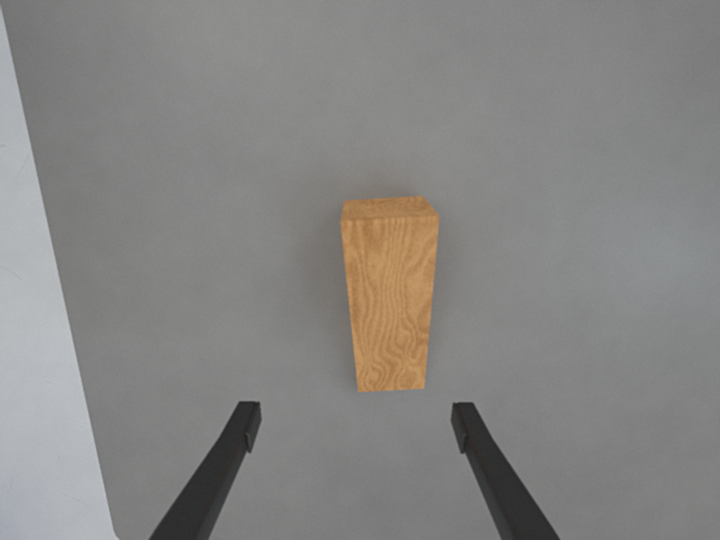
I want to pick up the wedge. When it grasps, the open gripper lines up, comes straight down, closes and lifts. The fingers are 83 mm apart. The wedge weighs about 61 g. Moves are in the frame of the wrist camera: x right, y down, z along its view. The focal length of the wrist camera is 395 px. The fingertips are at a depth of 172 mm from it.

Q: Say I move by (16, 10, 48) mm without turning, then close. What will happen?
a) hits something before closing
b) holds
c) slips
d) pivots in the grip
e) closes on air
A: e
